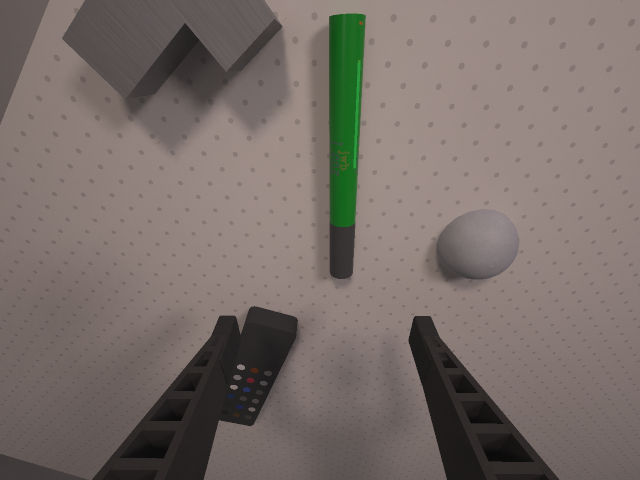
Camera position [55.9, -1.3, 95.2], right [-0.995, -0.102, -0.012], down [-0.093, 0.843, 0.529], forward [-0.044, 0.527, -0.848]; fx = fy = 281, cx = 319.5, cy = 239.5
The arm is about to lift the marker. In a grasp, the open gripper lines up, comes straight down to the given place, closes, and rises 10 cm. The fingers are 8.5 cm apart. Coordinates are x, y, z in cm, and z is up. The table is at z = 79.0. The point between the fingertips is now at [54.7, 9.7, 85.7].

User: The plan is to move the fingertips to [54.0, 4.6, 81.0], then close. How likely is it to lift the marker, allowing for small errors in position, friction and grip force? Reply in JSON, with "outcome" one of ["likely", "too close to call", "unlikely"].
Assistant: {"outcome": "unlikely"}
